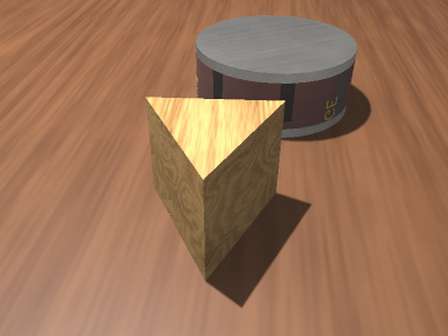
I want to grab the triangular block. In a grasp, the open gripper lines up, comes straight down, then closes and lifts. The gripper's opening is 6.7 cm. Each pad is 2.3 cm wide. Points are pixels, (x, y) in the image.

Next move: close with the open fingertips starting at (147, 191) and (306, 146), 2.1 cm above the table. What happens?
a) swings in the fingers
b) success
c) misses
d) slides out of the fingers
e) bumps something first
b
